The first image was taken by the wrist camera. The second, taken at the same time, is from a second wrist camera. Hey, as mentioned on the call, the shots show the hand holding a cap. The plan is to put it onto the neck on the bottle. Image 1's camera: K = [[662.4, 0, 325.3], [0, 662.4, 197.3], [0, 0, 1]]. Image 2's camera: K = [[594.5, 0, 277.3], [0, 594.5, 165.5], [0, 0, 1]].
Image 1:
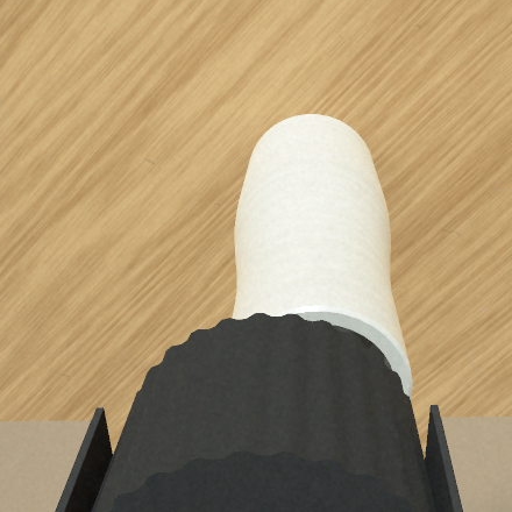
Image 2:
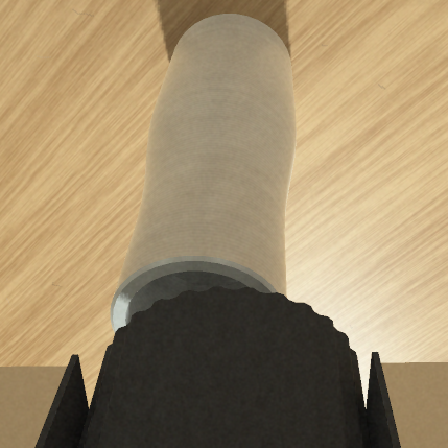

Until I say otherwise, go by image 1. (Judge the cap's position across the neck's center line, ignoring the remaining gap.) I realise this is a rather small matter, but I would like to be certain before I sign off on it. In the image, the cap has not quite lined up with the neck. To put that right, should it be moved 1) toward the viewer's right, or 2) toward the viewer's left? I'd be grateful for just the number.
1

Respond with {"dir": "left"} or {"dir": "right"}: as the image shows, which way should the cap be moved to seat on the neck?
{"dir": "right"}
